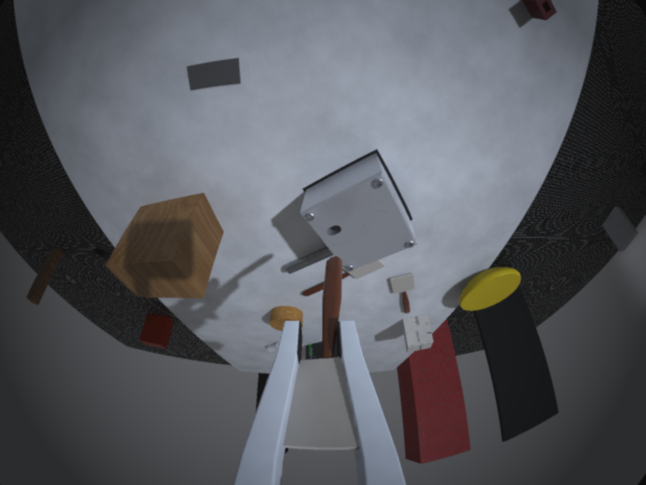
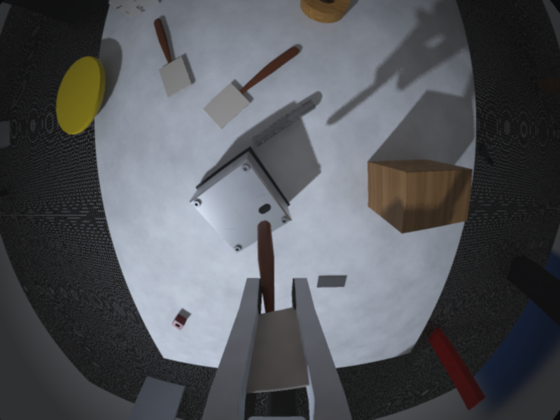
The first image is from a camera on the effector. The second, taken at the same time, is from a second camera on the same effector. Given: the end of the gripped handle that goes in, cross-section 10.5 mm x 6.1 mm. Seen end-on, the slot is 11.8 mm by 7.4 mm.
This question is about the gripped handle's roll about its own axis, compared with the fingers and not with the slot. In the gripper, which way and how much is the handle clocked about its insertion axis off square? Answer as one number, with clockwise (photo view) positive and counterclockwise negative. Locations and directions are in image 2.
-16°

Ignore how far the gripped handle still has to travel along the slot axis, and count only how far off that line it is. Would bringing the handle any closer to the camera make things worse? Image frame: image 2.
Yes

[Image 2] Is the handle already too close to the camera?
Yes

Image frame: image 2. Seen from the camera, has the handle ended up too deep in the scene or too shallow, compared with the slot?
Too shallow

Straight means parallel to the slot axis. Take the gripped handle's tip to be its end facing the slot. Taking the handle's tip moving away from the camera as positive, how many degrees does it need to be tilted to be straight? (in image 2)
8°

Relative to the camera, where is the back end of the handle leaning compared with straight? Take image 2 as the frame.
Away from the camera

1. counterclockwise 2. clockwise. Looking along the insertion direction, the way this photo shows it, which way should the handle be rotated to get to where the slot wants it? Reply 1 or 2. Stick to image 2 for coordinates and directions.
1

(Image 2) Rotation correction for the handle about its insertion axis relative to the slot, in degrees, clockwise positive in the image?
-17

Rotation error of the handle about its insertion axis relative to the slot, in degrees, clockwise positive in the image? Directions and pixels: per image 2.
+17

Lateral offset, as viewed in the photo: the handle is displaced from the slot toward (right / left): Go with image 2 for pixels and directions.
Left

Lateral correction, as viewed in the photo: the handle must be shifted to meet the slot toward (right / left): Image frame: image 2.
Right

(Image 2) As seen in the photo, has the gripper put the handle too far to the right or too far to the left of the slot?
It has put it too far to the left.
